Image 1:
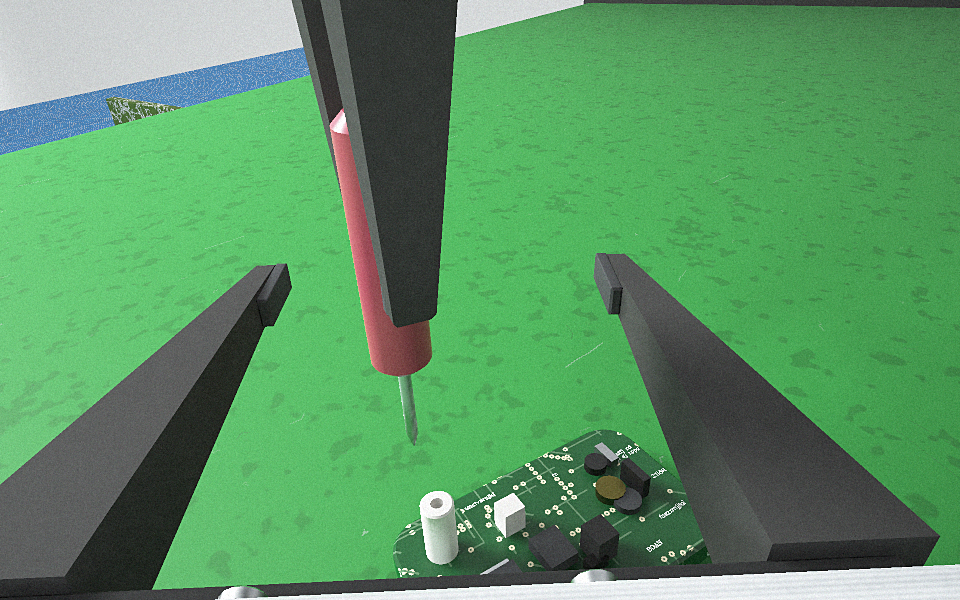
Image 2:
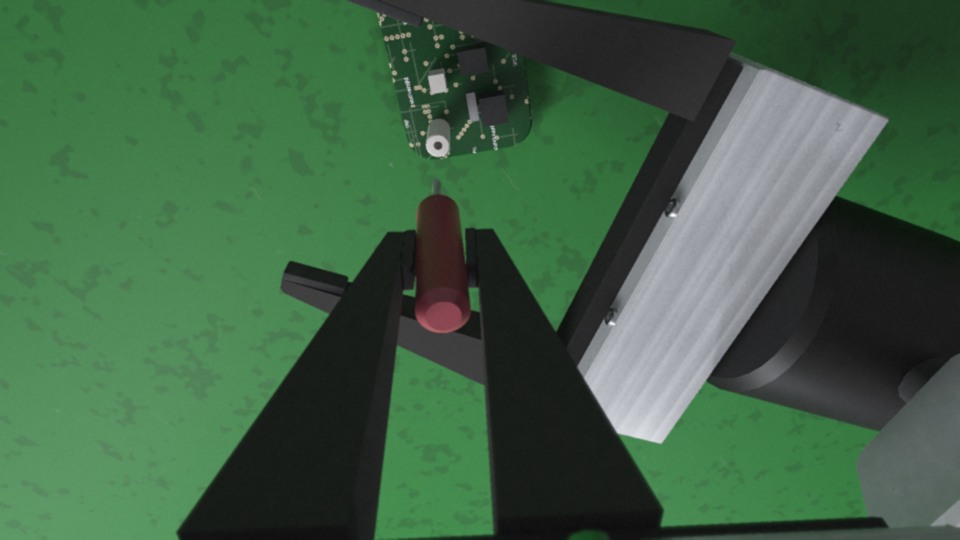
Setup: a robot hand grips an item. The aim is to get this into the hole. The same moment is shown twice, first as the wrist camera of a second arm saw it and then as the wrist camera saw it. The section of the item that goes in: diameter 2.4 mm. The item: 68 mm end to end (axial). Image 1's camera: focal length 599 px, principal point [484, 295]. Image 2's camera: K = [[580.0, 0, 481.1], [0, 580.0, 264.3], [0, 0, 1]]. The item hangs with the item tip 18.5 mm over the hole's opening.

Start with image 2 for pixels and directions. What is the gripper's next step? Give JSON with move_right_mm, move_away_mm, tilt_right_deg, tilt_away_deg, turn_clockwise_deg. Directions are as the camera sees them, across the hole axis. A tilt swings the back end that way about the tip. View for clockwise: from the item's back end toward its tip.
{"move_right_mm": -0.1, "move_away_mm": -3.1, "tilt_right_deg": -3, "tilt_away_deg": 0, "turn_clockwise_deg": 0}
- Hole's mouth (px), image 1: [436, 503]
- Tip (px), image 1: [414, 445]
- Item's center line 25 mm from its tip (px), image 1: [400, 347]
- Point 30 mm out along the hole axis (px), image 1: [424, 397]
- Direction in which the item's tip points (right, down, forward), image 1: [0.03, 0.83, 0.55]
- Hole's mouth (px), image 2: [438, 145]
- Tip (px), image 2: [436, 177]
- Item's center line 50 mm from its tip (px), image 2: [441, 268]
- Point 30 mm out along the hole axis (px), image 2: [435, 183]
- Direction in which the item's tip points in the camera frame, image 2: [-0.09, -0.52, 0.85]
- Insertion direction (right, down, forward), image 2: [-0.04, -0.52, 0.85]
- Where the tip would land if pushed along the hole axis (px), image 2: [437, 155]
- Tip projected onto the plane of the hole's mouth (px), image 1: [422, 507]
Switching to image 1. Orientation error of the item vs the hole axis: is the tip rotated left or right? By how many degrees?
0°
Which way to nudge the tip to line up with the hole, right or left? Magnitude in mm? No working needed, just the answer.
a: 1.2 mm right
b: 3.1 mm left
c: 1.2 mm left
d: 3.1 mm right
d
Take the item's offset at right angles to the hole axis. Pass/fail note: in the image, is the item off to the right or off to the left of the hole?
Off to the left
